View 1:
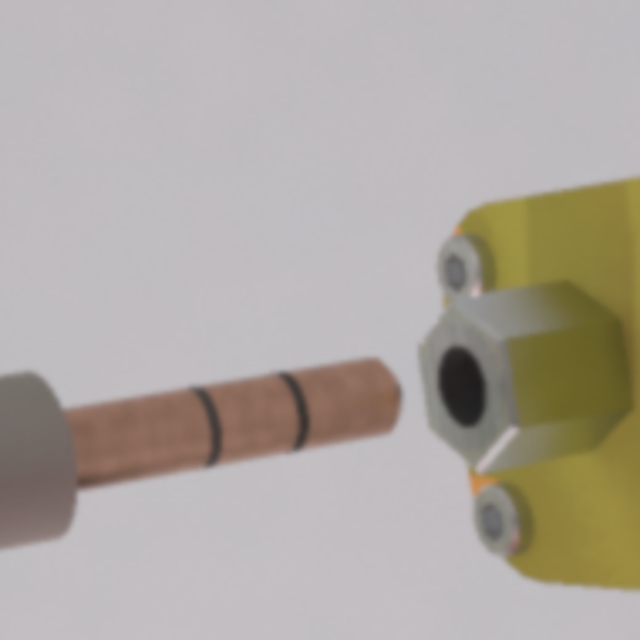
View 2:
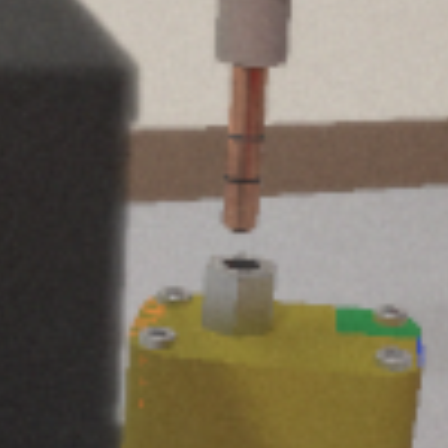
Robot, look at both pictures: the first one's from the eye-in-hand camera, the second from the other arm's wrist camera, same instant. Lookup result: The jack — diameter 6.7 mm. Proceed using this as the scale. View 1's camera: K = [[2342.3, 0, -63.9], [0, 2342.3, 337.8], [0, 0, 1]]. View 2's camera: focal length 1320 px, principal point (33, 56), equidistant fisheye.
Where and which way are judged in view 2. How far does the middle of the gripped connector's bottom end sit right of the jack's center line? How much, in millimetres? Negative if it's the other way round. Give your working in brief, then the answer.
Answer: Tip at (239, 229), jack at (241, 264)
Gap along the axis ≈ 6.4 mm
Pushed straight in, it lands at (237, 263)
Its miss has a component of 4.6 px left
Scale that way ≈ 5.65 px/mm
Offset = 4.6 / 5.65 = 0.8 mm
=> -0.8
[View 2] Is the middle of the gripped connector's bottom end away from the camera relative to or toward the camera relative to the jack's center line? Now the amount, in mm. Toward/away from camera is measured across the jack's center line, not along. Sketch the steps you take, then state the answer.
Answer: View 2: tip at (239, 229), jack at (241, 264)
View 1: tip at (387, 394), jack at (462, 386)
Let g be the gap along the axis, d the offset away from view 2's camera, and s the offset to the right in view 2
s ≈ -0.8 mm
In view 2 it looks 6.2 mm out along the axis: 0.95 g + 0.31 d = 6.2
In view 1 it looks -0.4 mm across the axis (down is positive): -1.0 d + 0.01 s = -0.4
Solving: g = 6.4 mm, d = 0.4 mm
=> 0.4 mm away
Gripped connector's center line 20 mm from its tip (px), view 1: (160, 434)
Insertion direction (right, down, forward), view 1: [0.92, -0.14, 0.36]
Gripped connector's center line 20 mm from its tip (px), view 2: (247, 117)
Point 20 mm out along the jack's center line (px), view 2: (249, 154)
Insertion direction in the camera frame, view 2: [-0.03, 0.99, 0.17]
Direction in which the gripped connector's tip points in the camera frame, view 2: [-0.03, 0.99, 0.17]
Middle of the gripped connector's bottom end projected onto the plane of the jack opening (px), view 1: (455, 382)
